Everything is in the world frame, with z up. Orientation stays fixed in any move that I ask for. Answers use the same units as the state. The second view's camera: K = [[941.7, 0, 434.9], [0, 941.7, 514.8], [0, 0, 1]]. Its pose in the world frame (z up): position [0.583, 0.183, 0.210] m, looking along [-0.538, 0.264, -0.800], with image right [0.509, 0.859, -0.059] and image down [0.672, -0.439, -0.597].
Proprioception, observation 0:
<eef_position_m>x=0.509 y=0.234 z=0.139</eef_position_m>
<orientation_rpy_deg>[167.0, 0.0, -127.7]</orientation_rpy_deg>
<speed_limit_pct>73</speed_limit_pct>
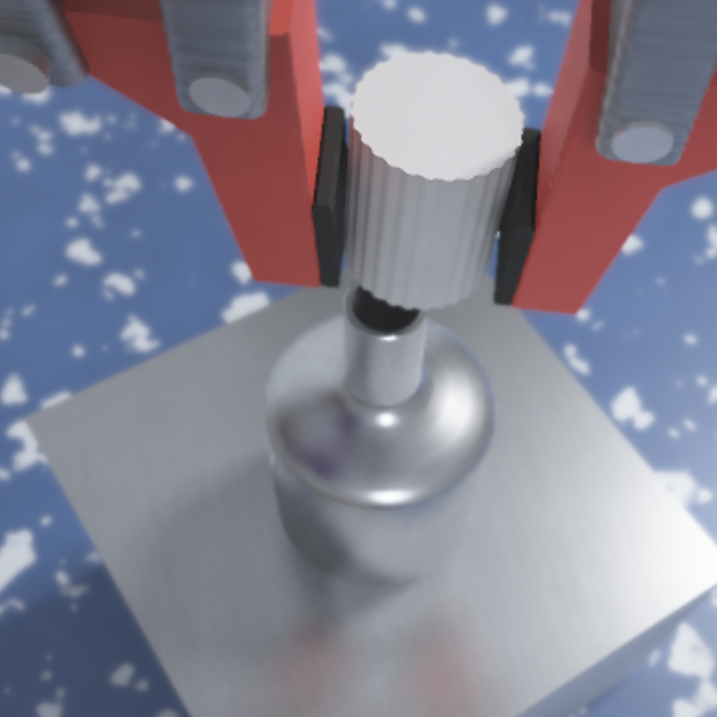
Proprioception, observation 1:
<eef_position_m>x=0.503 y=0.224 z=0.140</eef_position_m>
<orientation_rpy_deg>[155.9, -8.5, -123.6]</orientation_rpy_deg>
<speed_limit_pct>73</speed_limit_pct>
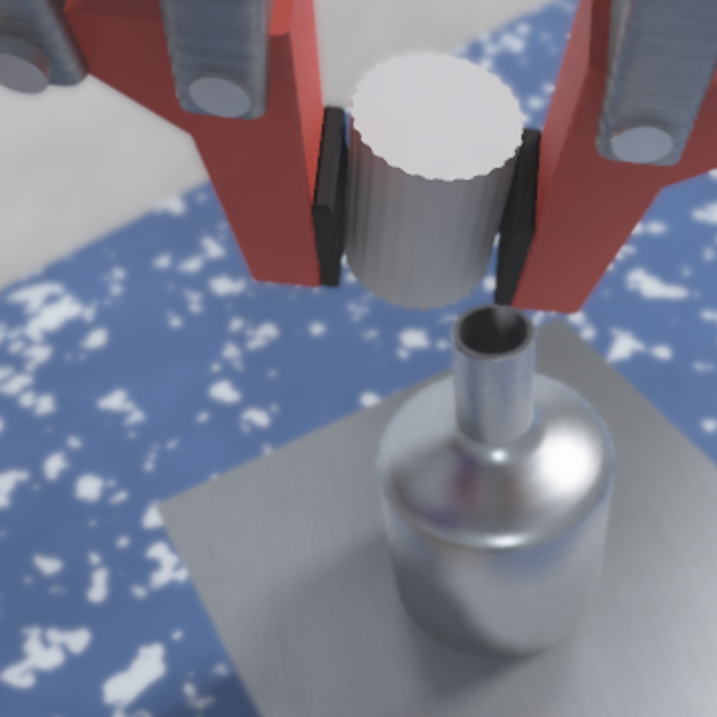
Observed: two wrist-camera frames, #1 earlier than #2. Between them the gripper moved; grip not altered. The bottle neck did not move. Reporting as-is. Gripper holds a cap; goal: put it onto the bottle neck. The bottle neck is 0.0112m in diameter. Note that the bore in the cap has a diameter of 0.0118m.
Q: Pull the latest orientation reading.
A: [155.9, -8.5, -123.6]
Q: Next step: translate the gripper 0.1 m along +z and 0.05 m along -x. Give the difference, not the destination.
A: x=-0.050 y=0.000 z=0.100
